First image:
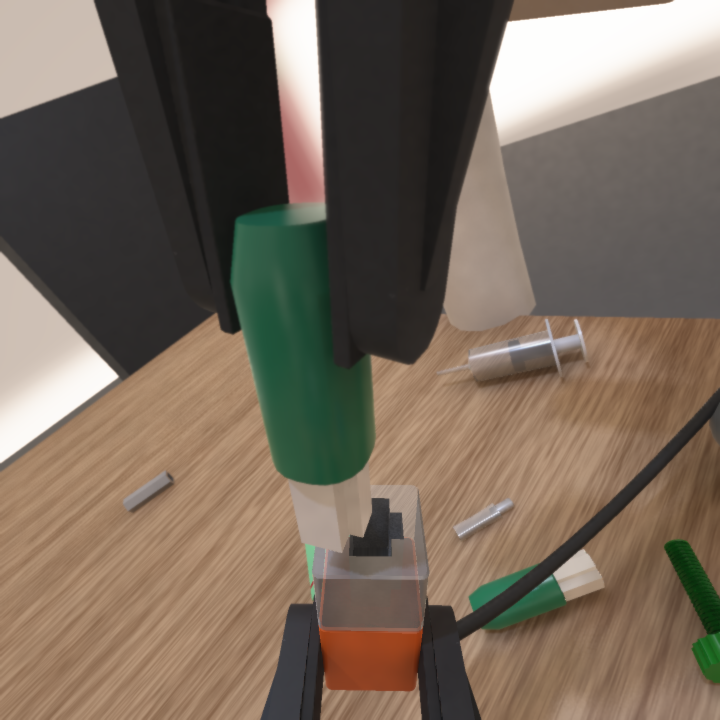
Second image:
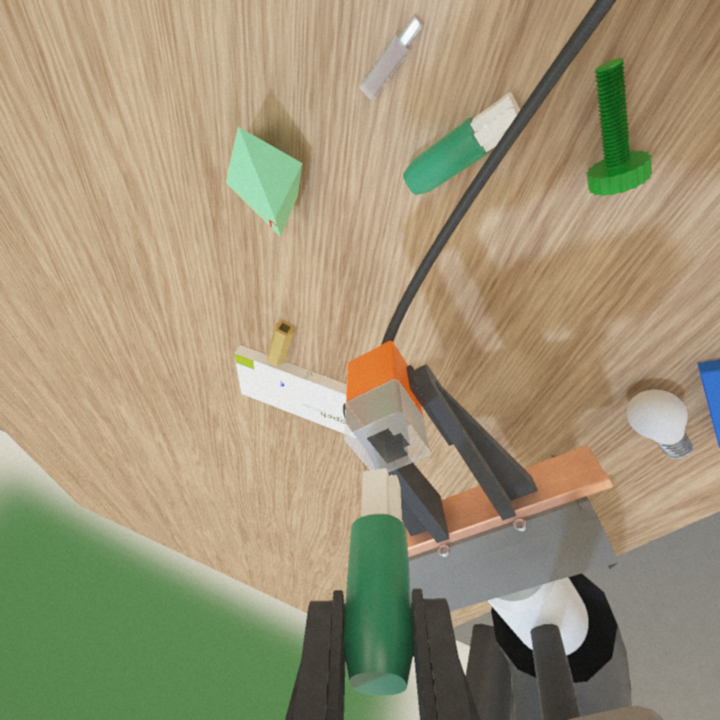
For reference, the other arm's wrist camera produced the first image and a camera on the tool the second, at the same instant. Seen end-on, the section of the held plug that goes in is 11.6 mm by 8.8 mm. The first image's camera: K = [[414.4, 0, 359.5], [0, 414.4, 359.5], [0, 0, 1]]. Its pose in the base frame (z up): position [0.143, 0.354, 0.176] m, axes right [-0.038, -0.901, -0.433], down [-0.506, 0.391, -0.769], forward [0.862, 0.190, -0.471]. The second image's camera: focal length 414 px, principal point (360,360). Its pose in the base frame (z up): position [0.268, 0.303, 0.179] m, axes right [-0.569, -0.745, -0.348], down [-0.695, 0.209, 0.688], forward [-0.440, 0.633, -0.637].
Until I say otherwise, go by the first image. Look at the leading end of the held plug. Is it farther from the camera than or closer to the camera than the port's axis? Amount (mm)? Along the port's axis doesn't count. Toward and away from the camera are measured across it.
Closer, 4.1 mm
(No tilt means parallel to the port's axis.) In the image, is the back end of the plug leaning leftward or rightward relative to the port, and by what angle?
Leftward, 3°
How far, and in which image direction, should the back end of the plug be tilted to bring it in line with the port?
3° to the right
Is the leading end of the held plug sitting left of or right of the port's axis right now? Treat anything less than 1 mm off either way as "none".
Left
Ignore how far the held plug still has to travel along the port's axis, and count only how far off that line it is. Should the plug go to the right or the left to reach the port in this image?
The right
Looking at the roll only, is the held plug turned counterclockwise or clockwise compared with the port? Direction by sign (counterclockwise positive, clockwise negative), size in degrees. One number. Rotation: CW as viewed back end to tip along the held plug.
-17
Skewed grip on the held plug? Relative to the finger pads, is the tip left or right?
Right
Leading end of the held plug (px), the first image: (335,517)
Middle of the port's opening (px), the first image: (370,525)
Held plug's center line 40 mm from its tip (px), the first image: (301,281)
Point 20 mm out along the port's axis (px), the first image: (370,440)
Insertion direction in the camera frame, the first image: [0.01, 0.86, 0.51]
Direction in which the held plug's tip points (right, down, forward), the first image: [0.06, 0.86, 0.51]
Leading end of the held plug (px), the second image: (379,482)
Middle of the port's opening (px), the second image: (387,446)
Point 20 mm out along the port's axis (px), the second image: (392,503)
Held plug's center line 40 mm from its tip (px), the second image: (378,640)
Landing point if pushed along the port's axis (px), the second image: (378,463)
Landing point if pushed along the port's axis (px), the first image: (337,547)
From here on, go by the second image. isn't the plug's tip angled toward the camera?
yes
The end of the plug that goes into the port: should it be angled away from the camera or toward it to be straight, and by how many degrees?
Away from the camera, 2°
